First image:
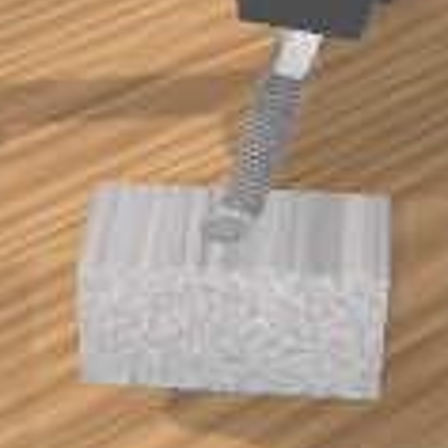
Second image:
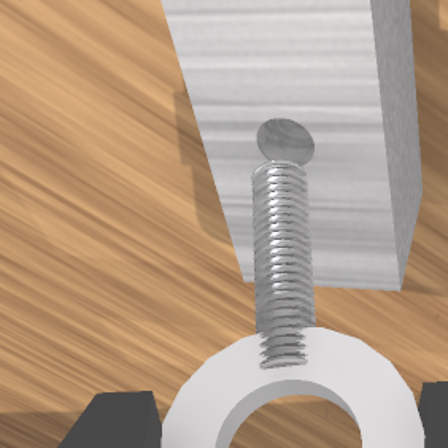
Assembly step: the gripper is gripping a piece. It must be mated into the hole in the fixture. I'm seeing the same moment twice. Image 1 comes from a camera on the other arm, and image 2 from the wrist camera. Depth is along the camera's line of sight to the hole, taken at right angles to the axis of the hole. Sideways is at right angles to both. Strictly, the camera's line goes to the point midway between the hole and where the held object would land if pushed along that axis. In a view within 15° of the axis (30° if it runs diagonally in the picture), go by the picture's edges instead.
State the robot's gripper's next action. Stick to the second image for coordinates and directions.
Swing the piece's tail end 19.6° to the left and 7.9° toward the viewer, pivoting on its tip. Shift the piece 1 mm to the left and 2 mm toward the viewer. Then slide it straight in.
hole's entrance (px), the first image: [224, 229]
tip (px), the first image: [239, 210]
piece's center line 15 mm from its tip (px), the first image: [276, 101]
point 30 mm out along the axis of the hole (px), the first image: [230, 16]
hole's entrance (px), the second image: [285, 143]
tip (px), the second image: [279, 176]
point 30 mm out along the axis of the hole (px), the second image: [194, 358]
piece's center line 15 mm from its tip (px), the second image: [284, 299]
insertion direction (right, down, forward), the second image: [0.21, -0.73, 0.65]
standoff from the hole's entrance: 3 mm
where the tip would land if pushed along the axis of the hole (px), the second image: [286, 158]
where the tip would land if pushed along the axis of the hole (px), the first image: [238, 231]

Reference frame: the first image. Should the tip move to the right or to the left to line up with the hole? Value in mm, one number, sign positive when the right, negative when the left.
-2

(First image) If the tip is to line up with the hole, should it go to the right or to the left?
left

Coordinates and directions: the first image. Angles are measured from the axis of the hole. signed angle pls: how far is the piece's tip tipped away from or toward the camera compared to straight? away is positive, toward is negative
-13.3°

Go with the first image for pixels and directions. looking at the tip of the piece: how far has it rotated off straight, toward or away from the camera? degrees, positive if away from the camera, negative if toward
-13.3°

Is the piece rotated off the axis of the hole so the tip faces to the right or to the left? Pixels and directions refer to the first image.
left

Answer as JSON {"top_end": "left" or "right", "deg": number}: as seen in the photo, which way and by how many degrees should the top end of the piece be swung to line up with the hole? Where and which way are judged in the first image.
{"top_end": "left", "deg": 16.5}
